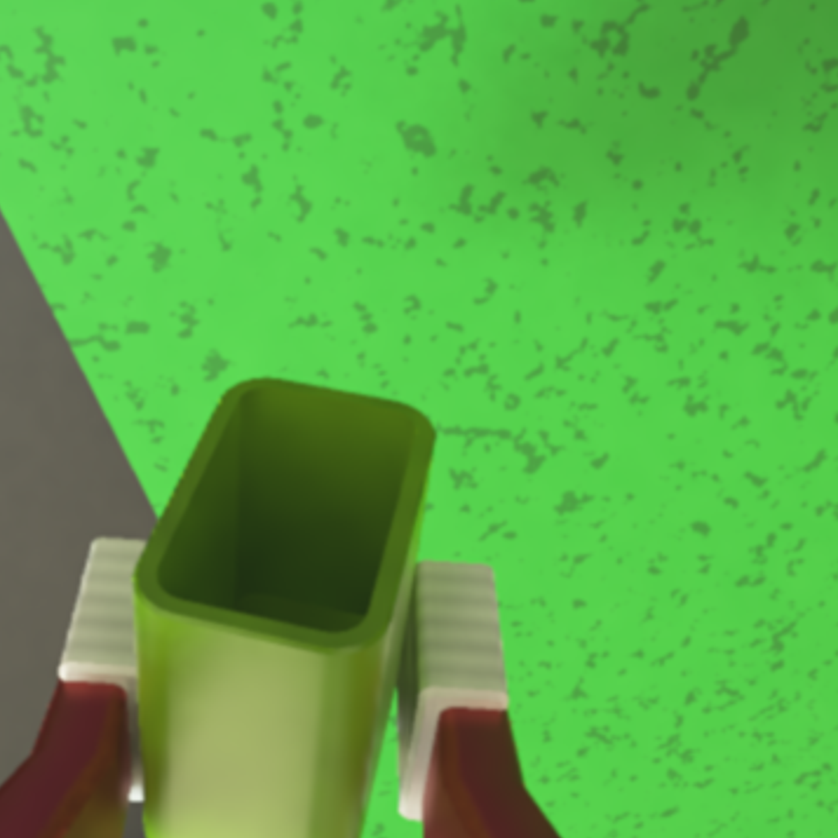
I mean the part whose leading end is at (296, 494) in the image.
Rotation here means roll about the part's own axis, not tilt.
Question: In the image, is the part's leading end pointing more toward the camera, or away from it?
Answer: Toward

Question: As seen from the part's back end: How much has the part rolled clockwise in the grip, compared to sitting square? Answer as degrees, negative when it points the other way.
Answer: -11
